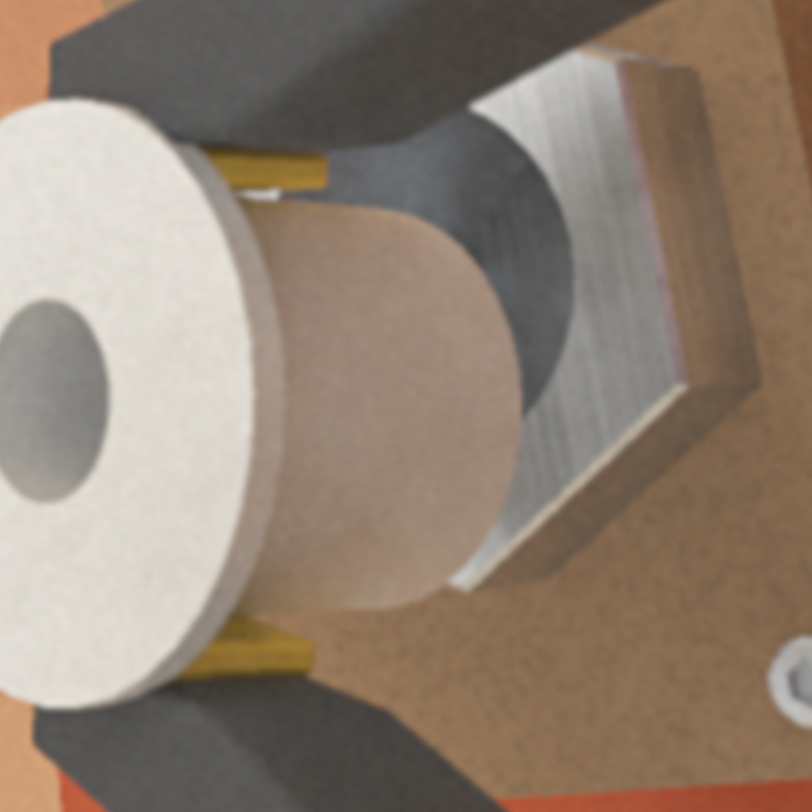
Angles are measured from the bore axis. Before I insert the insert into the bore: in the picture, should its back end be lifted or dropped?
Dropped

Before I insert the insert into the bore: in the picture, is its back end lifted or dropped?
Lifted

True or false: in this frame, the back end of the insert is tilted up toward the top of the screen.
True

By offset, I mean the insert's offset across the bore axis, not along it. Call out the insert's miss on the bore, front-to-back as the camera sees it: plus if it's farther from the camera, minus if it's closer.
-4.6 mm

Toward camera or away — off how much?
4.6 mm toward the camera.

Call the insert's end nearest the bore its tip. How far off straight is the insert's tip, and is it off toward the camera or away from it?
9°, toward the camera

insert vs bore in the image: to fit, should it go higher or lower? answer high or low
high

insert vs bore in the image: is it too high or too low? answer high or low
low
